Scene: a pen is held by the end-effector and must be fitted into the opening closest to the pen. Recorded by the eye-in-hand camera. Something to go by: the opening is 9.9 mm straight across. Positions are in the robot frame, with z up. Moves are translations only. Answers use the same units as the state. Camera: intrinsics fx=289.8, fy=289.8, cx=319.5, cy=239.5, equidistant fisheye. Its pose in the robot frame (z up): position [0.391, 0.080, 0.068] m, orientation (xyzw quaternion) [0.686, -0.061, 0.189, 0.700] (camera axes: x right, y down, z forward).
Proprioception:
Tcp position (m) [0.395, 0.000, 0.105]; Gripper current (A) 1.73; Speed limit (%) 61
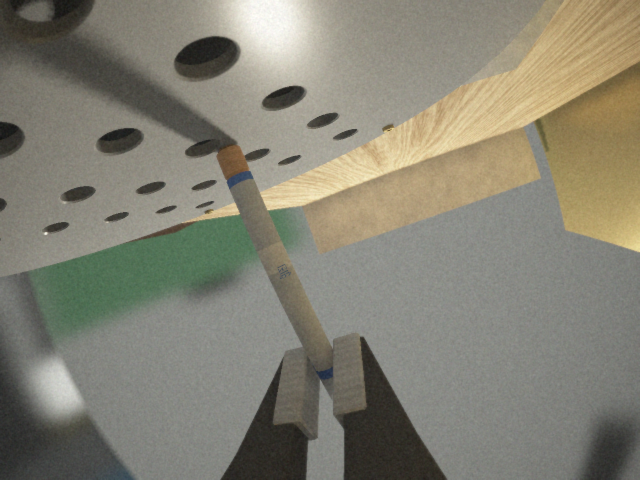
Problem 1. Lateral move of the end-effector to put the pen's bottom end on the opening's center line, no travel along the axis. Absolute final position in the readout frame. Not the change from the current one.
[0.389, 0.005, 0.105]
